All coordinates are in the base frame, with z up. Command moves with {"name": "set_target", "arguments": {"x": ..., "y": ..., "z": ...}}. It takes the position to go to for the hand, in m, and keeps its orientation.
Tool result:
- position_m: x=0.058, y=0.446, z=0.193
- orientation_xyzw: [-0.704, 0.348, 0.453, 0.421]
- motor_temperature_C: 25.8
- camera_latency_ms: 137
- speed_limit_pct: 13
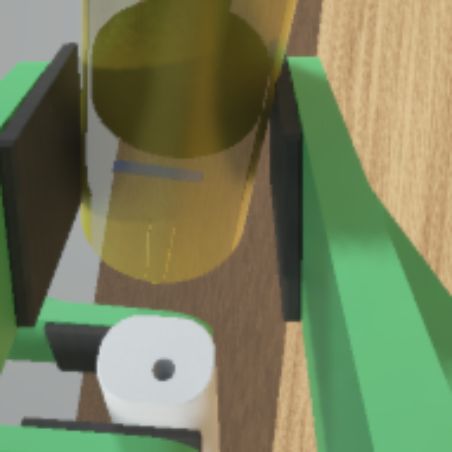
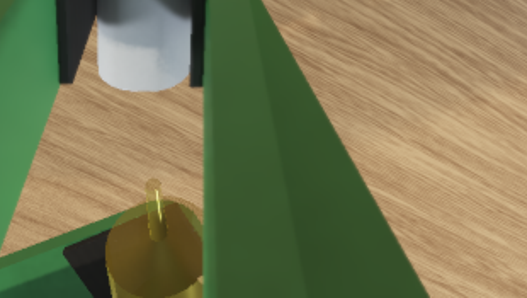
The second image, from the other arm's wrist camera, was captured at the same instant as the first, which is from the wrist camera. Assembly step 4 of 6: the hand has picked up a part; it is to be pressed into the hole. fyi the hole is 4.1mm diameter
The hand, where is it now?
x=0.058, y=0.446, z=0.193

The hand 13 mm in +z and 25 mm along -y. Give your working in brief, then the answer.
Now at x=0.058, y=0.446, z=0.193
Move by x=0.000, y=-0.025, z=0.013
x: 0.058 + 0.000 = 0.058
y: 0.446 - 0.025 = 0.421
z: 0.193 + 0.013 = 0.206
Final answer: {"name": "set_target", "arguments": {"x": 0.058, "y": 0.421, "z": 0.206}}
